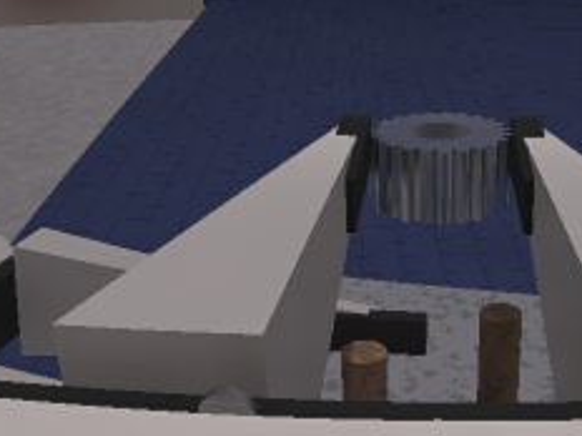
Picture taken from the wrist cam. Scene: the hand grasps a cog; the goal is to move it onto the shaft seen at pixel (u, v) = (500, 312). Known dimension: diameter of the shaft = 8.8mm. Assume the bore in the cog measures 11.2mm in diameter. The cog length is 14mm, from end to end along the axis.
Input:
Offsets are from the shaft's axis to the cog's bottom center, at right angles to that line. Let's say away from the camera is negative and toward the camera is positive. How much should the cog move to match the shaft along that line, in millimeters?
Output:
-4.9 mm
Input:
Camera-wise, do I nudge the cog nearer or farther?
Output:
farther
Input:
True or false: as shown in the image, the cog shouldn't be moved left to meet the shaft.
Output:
True
